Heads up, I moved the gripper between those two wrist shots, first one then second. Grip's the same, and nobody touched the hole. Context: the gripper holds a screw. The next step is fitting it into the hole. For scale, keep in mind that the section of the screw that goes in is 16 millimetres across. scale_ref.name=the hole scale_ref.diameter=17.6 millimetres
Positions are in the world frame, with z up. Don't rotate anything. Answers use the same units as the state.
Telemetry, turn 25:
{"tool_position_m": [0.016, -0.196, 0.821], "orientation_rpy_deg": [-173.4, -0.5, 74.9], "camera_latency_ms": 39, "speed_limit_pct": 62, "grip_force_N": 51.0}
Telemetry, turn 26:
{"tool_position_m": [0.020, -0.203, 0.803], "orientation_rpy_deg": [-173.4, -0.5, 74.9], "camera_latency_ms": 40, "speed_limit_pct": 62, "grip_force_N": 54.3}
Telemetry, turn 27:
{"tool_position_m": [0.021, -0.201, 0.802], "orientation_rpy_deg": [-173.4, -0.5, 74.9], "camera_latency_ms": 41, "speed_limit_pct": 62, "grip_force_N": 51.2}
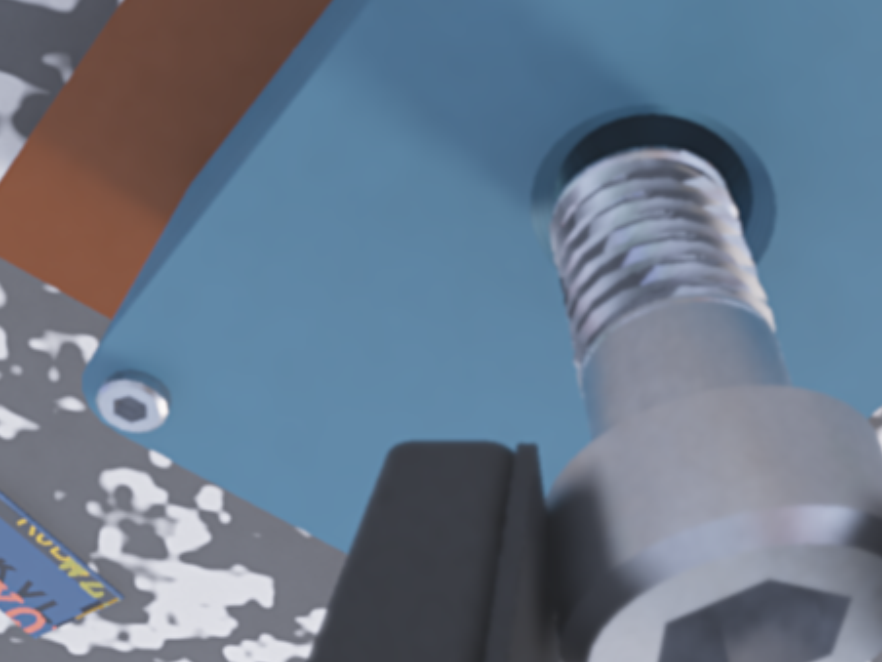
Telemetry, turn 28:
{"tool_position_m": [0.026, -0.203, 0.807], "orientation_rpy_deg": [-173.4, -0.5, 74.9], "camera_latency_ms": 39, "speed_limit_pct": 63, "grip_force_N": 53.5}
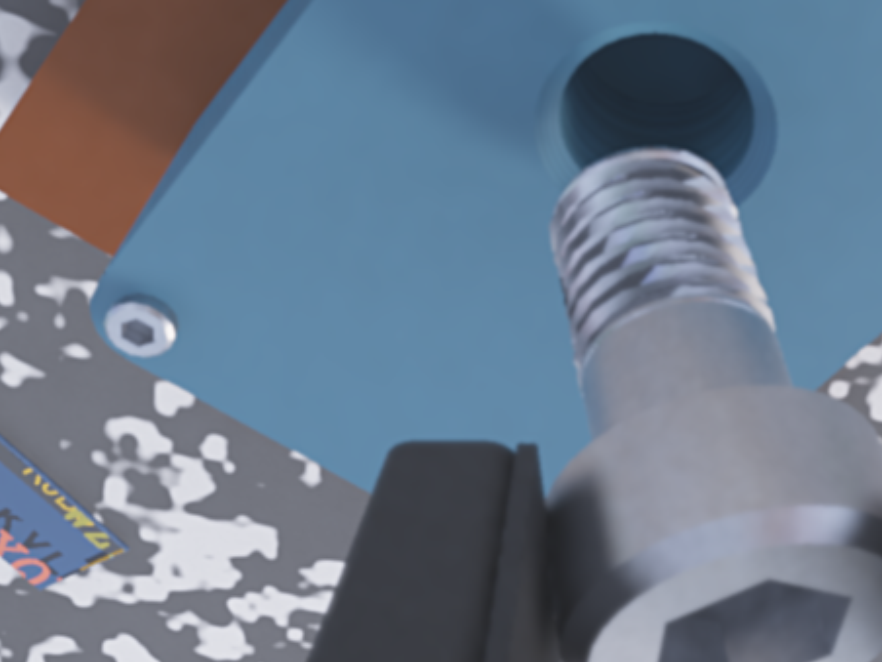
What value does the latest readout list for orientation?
[-173.4, -0.5, 74.9]
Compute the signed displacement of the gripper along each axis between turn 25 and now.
[0.010, -0.007, -0.014]
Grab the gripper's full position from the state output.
[0.026, -0.203, 0.807]
